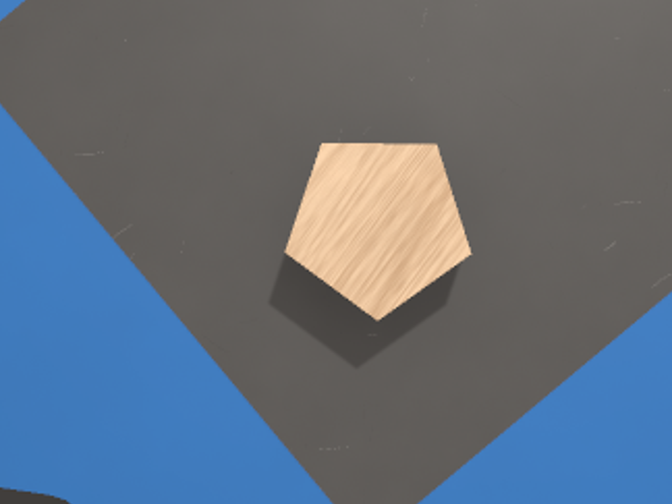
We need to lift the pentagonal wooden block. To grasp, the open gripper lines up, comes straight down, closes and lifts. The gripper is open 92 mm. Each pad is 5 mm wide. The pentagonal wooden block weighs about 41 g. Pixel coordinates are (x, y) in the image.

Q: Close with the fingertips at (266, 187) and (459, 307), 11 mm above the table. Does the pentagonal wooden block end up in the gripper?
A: Yes.
